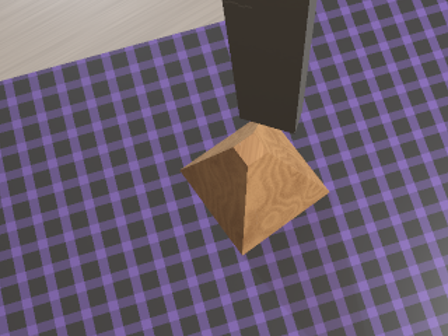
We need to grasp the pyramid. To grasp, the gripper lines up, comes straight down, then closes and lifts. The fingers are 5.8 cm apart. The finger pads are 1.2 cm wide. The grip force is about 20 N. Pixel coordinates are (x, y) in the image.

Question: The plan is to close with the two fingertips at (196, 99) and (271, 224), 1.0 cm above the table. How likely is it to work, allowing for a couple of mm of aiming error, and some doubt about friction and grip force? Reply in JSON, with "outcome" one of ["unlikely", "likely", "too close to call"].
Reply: {"outcome": "likely"}
